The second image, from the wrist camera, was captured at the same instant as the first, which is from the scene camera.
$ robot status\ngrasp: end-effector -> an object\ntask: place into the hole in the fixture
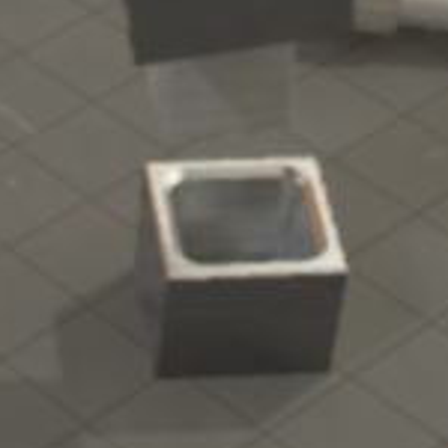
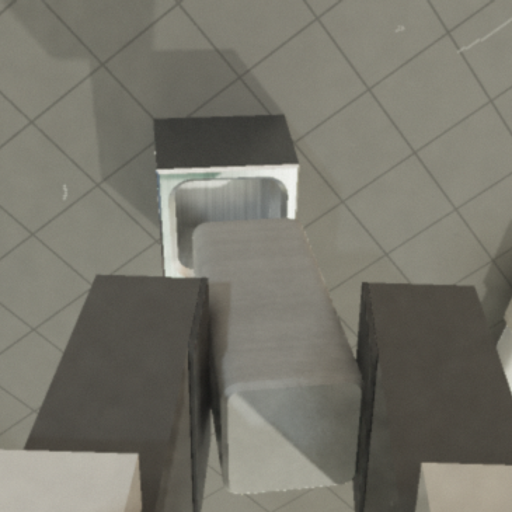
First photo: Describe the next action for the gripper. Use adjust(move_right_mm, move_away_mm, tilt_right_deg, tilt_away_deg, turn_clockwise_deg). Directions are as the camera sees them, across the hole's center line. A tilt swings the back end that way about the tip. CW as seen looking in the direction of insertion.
adjust(4.2, -0.1, 7, 1, 0)
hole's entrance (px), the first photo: (243, 213)
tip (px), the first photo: (220, 98)
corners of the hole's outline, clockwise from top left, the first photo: (166, 173), (299, 168), (324, 255), (185, 260)
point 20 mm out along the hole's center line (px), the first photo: (264, 66)
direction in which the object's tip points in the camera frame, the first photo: [0.12, 0.69, 0.72]
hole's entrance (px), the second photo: (229, 229)
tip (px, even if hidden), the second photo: (247, 267)
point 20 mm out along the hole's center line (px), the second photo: (243, 314)
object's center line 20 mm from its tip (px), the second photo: (270, 352)
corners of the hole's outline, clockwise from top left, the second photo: (174, 185), (282, 181), (279, 268), (178, 274)
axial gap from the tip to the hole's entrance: 0.0152 m
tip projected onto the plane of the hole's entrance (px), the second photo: (236, 204)
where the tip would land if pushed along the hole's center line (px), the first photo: (206, 209)
